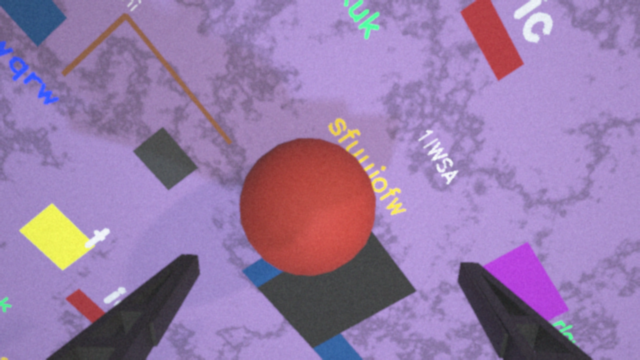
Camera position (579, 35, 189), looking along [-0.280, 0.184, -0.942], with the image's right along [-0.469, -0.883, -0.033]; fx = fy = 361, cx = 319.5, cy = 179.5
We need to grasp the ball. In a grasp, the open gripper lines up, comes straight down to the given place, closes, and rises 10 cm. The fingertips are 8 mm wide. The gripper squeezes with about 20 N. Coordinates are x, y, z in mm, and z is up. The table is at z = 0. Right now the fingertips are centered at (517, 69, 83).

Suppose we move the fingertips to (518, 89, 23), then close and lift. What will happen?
It's held firmly, and lifts cleanly.

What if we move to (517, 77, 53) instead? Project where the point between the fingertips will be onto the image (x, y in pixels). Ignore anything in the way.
(311, 236)

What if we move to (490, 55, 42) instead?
(382, 252)
